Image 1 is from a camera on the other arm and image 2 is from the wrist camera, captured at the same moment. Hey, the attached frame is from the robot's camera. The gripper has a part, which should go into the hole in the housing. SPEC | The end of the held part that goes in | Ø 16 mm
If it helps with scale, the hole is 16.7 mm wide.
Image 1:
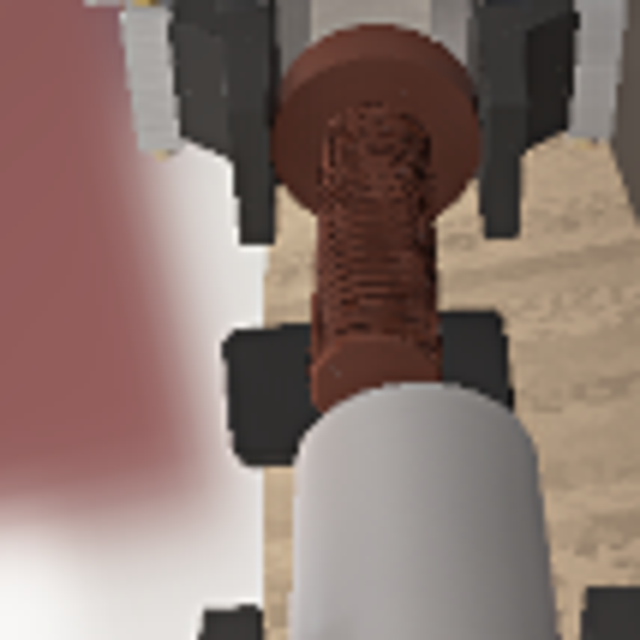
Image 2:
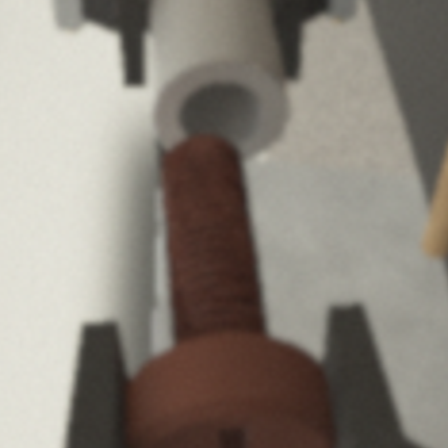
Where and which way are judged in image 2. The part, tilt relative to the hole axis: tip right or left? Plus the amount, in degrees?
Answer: 1° left

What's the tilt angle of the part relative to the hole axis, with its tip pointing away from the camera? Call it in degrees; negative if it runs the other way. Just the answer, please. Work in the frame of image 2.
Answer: 0

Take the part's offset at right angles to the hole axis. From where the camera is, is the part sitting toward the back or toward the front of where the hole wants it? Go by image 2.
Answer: back
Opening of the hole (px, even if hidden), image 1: [416, 470]
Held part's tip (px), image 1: [375, 388]
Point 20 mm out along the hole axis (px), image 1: [411, 354]
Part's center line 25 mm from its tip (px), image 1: [376, 259]
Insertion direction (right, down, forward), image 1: [0.05, 0.79, -0.61]
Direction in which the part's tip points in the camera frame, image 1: [0.03, 0.79, -0.61]
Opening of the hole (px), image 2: [221, 116]
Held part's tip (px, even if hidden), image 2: [202, 164]
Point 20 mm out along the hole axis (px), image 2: [229, 184]
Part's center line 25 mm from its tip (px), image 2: [212, 261]
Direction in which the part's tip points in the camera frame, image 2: [-0.11, -0.80, 0.60]
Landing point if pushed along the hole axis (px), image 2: [199, 130]
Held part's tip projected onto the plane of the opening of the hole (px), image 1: [377, 451]
